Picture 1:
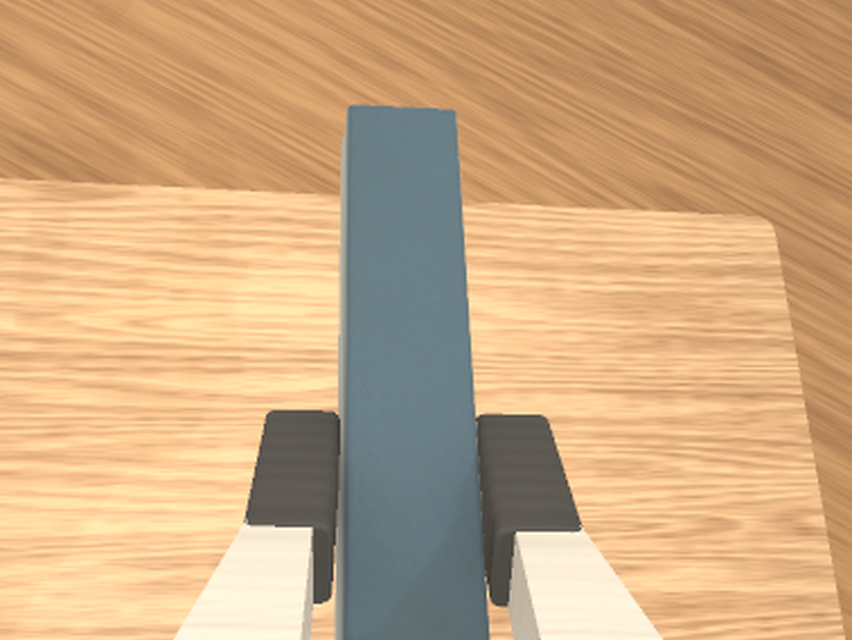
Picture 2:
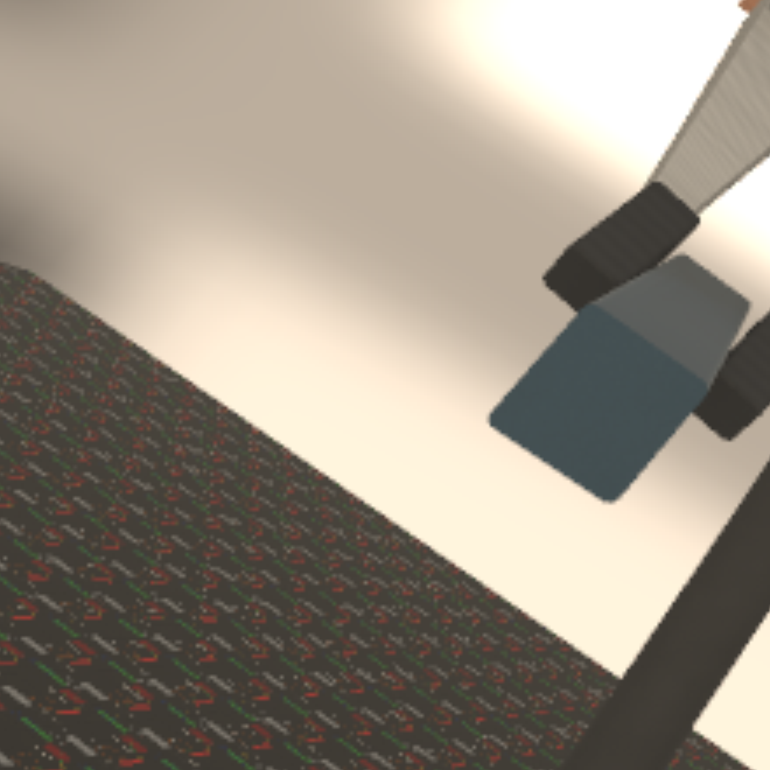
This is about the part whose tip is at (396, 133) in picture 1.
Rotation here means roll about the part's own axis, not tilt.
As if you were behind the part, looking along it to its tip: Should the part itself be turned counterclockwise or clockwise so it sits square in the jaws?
counterclockwise

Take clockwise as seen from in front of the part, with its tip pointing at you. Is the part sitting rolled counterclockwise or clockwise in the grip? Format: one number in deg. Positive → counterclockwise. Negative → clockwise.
5

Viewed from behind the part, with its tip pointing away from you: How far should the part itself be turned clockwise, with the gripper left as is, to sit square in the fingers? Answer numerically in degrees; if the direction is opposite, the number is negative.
-5
